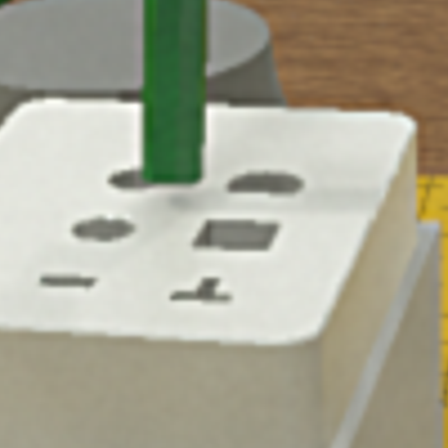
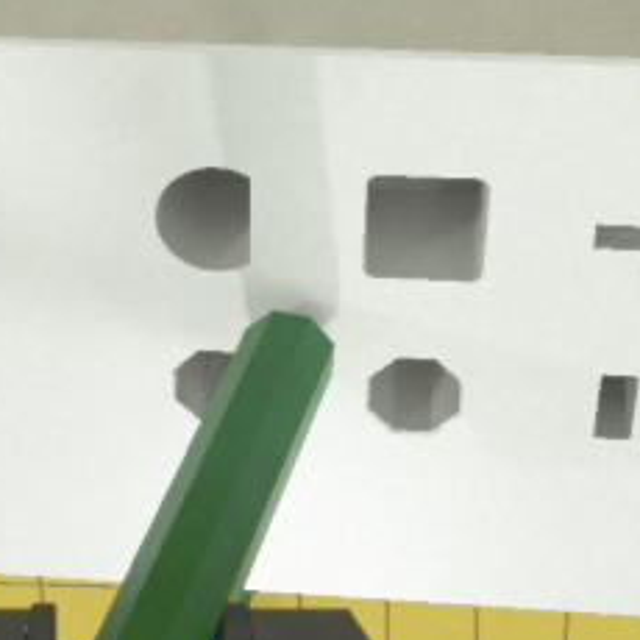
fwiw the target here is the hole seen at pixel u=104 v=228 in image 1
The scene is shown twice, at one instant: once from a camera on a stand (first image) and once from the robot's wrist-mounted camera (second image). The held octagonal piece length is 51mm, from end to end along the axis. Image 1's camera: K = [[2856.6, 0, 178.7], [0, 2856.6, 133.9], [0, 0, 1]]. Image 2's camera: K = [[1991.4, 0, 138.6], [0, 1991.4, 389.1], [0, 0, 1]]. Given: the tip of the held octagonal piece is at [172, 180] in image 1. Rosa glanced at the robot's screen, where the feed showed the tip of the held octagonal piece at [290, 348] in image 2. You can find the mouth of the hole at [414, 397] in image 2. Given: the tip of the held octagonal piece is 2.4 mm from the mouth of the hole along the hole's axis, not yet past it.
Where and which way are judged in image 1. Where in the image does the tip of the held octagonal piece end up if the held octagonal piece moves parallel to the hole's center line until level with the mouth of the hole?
[172, 199]
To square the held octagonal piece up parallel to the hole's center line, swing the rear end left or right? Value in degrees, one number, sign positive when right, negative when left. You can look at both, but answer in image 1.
-4
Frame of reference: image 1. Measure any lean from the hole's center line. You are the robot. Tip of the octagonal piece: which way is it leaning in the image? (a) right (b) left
b
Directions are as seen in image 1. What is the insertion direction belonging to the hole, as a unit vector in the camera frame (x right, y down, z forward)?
[0.04, 0.94, 0.34]
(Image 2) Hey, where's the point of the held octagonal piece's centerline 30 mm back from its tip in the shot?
[178, 597]
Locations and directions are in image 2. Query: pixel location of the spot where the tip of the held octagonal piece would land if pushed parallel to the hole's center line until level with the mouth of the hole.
[292, 331]
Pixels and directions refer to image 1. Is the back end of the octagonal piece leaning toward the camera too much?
No
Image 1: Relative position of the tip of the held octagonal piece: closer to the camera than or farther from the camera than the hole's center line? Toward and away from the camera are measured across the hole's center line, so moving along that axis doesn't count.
Farther
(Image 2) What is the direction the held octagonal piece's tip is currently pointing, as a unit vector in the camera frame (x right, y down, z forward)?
[0.30, -0.56, 0.77]
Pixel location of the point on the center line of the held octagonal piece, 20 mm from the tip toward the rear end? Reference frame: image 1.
[176, 12]
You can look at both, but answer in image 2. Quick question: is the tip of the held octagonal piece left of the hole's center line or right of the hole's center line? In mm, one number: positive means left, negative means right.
+9.9
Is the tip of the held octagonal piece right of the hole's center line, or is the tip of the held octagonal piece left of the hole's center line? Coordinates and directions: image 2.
Left
